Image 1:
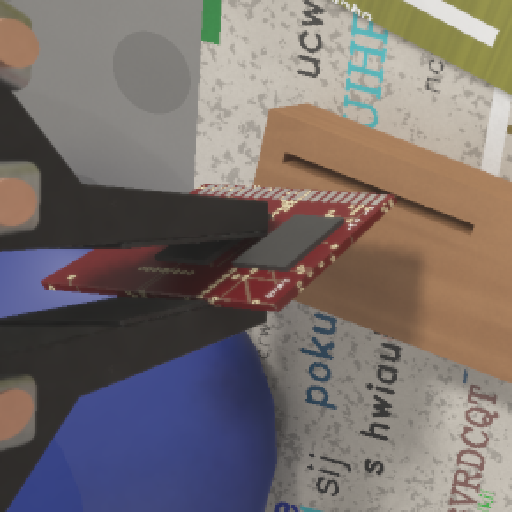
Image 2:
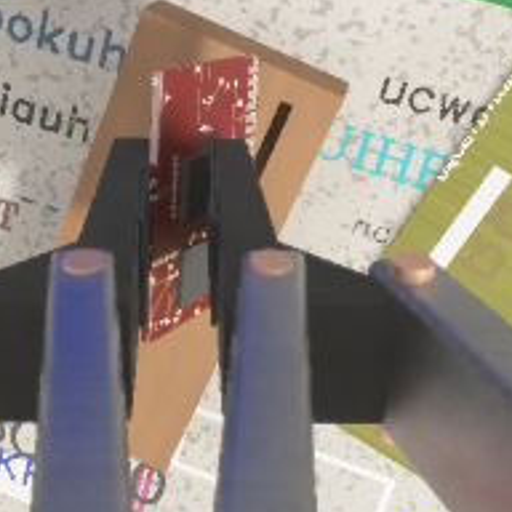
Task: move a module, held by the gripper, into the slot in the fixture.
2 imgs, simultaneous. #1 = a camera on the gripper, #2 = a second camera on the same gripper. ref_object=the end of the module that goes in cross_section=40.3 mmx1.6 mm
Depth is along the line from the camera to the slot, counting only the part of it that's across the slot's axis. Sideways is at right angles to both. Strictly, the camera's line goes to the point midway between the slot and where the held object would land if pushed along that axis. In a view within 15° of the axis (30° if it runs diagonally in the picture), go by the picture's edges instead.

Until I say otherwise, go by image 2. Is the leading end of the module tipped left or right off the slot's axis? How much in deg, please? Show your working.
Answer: Leading end at (248, 172)
30 mm back along its center line: (154, 209)
If it were straight, that would be at (210, 239)
The difference has a component of 64.1 px left
At about 7.06 px/mm, that's 64.1 / 7.06 = 9.1 mm
Its tail end leans asin(9.1 / 30) = 18° that way, so its leading end points right
=> Right, 18°
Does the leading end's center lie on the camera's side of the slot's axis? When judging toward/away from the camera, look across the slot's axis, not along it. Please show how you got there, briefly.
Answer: Image 2: leading end at (248, 172), slot at (242, 201)
Image 1: leading end at (299, 192), slot at (378, 194)
Let g be the gap along the axis, d the offset away from image 2's camera, and s the offset to the right in image 2
s ≈ -1.5 mm
In image 2 it looks -4.8 mm out along the axis: 0.39 g + 0.92 d + 0.01 s = -4.8
In image 1 it looks 12.0 mm out along the axis: 0.53 g - 0.56 d - 0.63 s = 12.0
Solving: g = 10.6 mm, d = -9.7 mm
=> Yes
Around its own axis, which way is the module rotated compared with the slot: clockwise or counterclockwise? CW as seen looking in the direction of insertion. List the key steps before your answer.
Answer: Across its leading end, its midline runs from (240, 283) to (256, 55)
Matched to the slot, that would run from (205, 267) to (295, 67)
So it's rolled about 21° counterclockwise
=> Counterclockwise
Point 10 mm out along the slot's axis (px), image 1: (350, 206)
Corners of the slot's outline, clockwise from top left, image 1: (285, 151), (474, 224), (471, 235), (282, 163)
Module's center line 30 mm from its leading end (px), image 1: (159, 293)
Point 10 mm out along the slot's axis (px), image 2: (231, 220)
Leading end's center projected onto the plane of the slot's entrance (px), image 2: (258, 154)
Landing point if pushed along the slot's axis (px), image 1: (333, 180)
